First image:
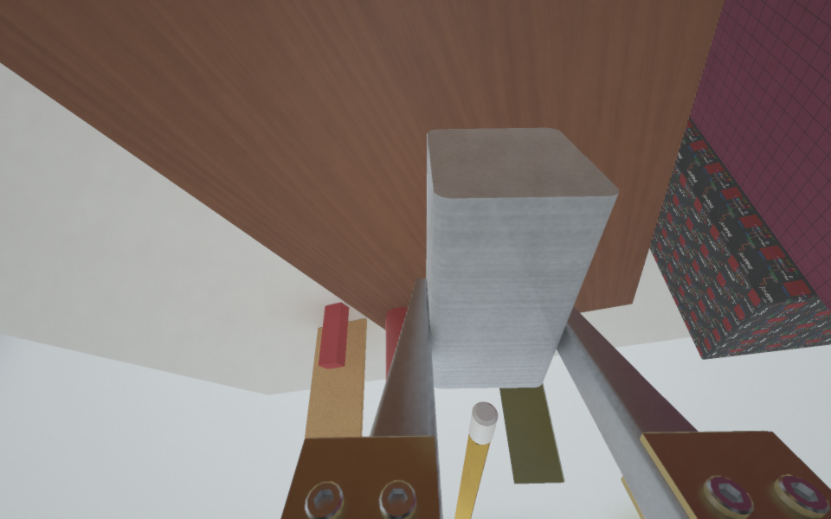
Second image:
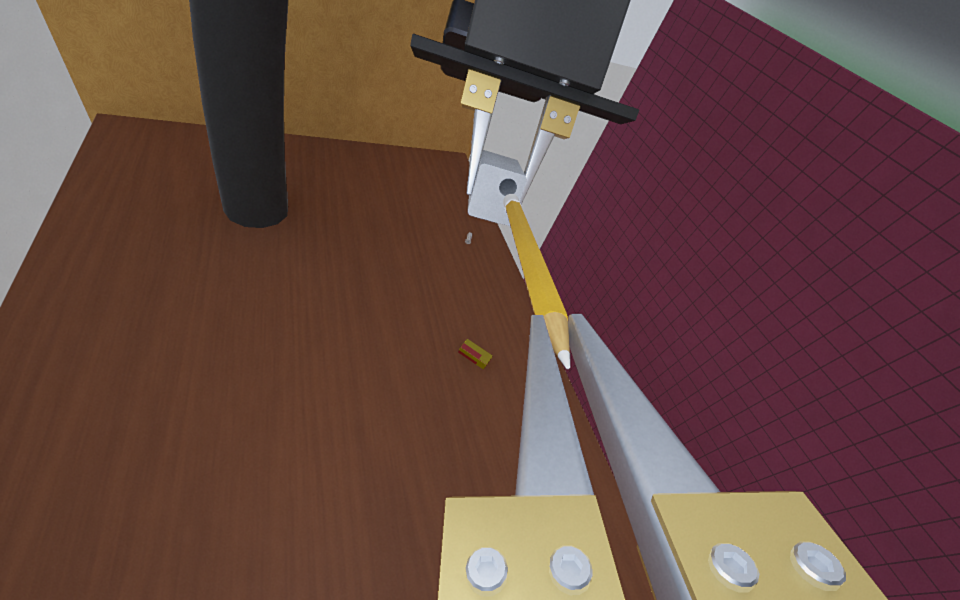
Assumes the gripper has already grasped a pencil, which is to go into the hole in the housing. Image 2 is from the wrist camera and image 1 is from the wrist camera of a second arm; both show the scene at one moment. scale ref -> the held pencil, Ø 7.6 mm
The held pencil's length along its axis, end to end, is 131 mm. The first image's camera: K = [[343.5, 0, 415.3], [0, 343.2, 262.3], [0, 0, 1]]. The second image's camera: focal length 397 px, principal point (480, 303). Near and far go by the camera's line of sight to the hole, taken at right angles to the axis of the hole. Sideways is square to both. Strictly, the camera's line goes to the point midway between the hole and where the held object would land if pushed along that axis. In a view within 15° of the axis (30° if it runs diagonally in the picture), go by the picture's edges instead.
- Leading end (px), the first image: (485, 411)
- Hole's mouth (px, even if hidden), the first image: (500, 356)
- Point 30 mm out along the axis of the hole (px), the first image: (485, 417)
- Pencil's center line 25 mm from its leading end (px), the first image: (477, 451)
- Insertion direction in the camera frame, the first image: [-0.01, -0.78, -0.63]
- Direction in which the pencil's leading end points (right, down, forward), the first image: [-0.01, -0.79, -0.61]
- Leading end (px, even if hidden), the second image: (510, 201)
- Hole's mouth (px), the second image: (508, 187)
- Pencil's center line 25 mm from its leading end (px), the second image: (515, 215)
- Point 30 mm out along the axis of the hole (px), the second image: (512, 202)
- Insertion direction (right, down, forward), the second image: [-0.01, -0.49, 0.87]
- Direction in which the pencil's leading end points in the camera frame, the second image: [-0.01, -0.46, 0.89]
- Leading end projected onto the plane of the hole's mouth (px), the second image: (507, 187)
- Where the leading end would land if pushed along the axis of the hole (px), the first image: (498, 355)
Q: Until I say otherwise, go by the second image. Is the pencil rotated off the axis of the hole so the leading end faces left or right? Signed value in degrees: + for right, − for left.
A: 0
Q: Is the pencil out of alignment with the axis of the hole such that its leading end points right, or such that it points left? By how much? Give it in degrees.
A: 0°
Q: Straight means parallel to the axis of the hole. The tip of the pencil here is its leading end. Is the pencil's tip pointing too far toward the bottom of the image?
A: Yes
